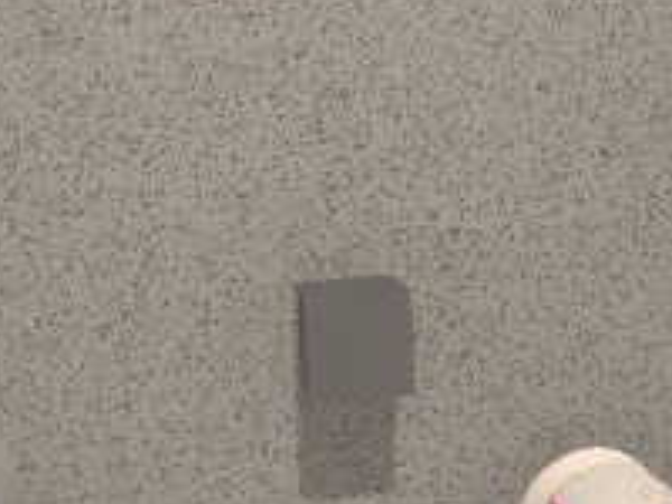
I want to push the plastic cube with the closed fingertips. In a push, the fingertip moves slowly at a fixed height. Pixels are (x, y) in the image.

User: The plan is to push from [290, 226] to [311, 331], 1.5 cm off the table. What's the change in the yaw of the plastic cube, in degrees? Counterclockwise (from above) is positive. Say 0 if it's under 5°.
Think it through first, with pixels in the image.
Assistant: In the image, it goes mostly down.
The center of mass is at [353, 336].
The push's line passes left of the center of mass.
Pushing down, left of the center of mass, turns it counterclockwise.
Answer: 21
